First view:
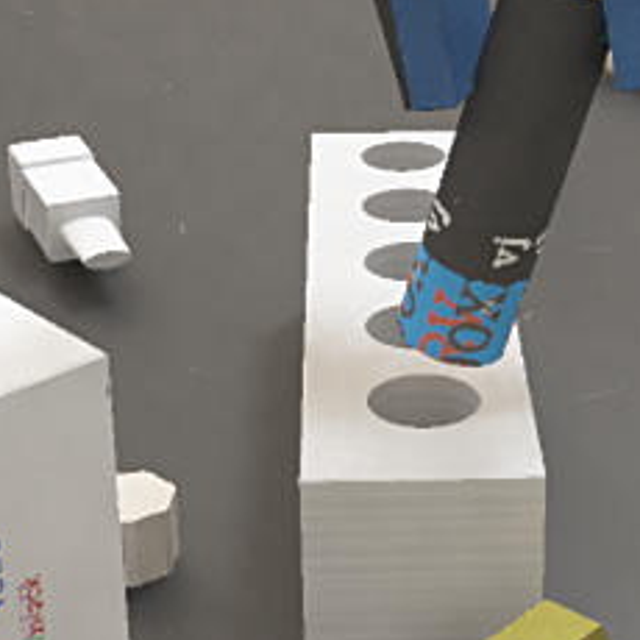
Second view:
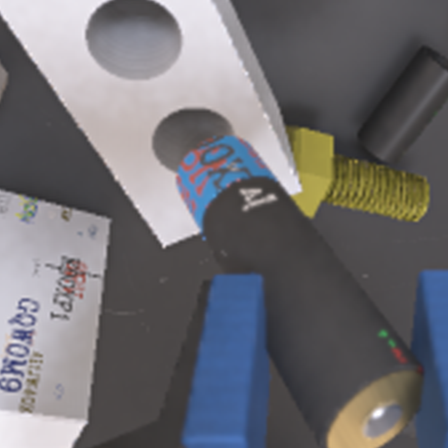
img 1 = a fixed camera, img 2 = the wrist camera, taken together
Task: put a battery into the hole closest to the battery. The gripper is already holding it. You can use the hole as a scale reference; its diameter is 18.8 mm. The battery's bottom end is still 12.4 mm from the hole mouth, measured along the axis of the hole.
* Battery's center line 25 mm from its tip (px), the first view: x=493, y=204
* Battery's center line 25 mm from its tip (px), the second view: x=264, y=243
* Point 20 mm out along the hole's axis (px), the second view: x=198, y=196
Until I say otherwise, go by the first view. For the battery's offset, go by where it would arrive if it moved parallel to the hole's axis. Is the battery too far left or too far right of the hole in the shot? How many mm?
Right, 4.3 mm
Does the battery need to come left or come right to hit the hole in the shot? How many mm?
Left, 4.3 mm
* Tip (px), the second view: x=217, y=172
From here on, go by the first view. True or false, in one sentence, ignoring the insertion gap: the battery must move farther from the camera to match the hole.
True, it must move farther from the camera.
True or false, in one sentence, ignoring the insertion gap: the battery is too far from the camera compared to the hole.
False, it is not too far from the camera.
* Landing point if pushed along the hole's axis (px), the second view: x=214, y=140
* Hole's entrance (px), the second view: x=194, y=142
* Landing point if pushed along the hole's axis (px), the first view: x=449, y=404
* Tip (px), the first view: x=449, y=336
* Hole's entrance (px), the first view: x=423, y=400
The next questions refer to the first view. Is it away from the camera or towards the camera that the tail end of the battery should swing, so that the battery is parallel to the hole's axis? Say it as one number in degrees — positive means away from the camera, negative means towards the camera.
5
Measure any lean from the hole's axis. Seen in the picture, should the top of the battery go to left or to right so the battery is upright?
left
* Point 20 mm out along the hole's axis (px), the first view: x=423, y=290
